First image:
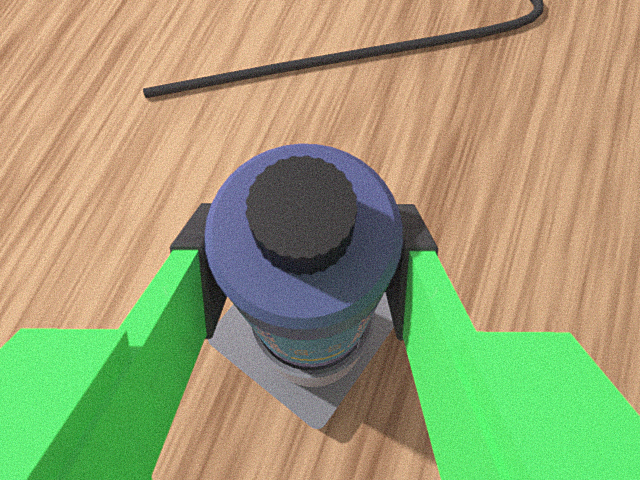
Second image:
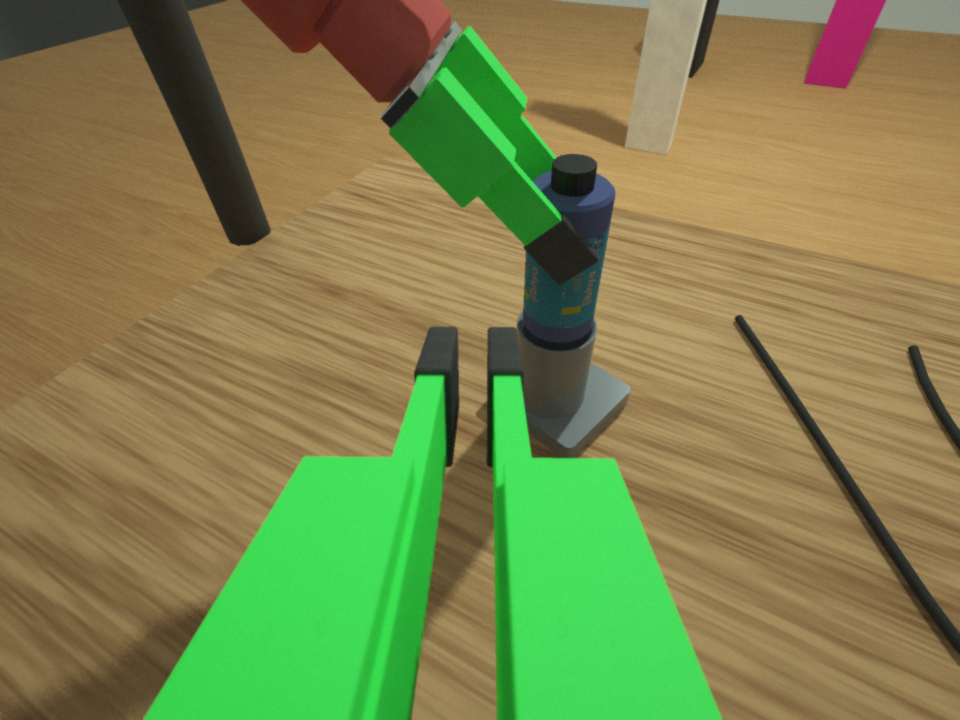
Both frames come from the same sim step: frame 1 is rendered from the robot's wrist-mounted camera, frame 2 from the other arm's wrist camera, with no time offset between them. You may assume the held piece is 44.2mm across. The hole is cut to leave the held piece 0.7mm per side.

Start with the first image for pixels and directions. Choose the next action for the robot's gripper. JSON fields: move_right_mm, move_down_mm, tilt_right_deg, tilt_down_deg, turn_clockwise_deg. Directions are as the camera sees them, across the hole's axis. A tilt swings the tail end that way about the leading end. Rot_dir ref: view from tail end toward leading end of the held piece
{"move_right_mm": -0.1, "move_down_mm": 0.2, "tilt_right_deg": 0, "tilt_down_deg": 0, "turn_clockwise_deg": 0}
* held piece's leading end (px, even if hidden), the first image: (311,309)
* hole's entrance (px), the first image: (311,311)
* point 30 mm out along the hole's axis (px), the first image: (309,294)
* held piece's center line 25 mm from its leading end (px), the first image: (309,295)
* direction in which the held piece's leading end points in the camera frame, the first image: [0.01, 0.34, 0.94]
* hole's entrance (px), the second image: (556,324)
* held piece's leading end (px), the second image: (557,320)
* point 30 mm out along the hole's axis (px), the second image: (560,287)
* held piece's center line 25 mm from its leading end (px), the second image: (560,289)
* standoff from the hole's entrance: 3.1 mm
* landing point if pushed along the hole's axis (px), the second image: (557,324)
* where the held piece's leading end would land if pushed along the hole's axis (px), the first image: (311,311)
